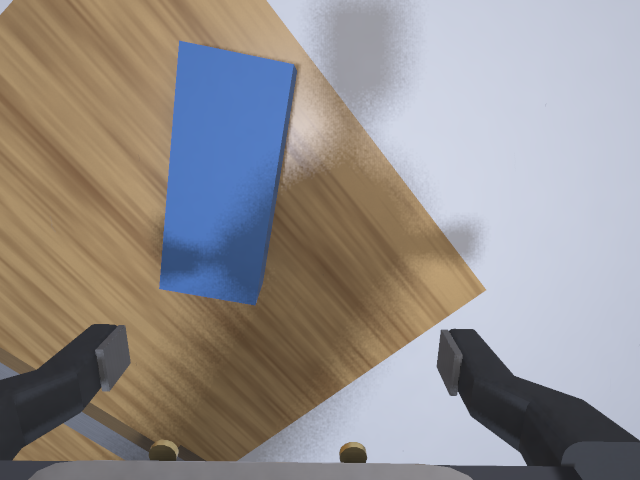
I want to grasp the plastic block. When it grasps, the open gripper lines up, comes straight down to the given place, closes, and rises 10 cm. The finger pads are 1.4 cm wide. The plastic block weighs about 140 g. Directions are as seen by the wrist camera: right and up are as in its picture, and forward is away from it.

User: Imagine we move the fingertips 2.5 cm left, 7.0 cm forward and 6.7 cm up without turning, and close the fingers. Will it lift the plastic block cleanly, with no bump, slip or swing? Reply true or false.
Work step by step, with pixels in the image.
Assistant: Open fingertips: [145, 168] and [345, 171]
Their height above the table: 1.3 cm
Way in: clear.
The fingers overlap it by 1.6 cm from their tips.
Width at the pads: 4.9 cm
Once gripped, the pads press on it about 10° from head-on.
Weight: about 140 g
Center of mass: [227, 180], 0.5 cm horizontally from the middle of where it's gripped
The pads can hold that.
Answer: true
